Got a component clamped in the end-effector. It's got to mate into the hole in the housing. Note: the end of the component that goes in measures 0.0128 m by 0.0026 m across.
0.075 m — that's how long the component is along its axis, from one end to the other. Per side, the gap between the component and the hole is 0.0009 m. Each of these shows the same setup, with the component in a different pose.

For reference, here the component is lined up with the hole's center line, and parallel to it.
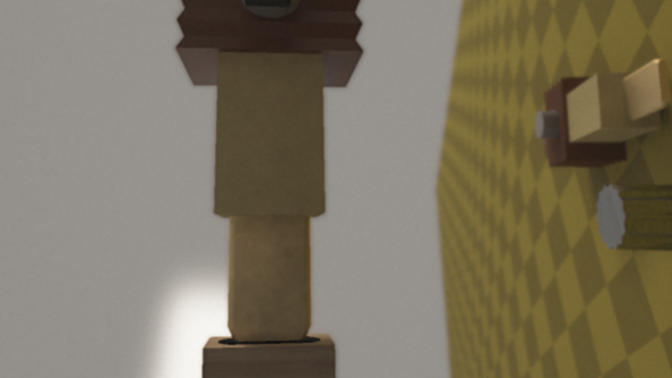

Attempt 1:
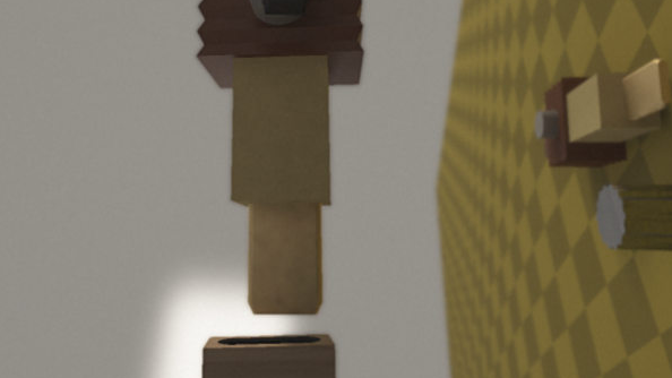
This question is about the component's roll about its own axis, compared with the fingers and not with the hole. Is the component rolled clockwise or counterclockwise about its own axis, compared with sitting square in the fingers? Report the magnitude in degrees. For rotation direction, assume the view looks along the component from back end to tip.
8° clockwise
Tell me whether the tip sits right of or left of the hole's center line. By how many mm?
2 mm right
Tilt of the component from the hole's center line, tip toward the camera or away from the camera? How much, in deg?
0°
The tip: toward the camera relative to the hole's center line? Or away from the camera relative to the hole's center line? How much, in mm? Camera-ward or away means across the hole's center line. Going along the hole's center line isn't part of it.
8 mm away
